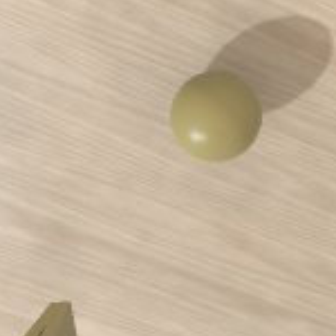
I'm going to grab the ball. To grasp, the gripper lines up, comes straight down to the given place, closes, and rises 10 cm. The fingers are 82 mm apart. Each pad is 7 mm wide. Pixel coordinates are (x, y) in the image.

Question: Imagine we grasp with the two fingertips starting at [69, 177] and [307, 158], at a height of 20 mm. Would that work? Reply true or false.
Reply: false
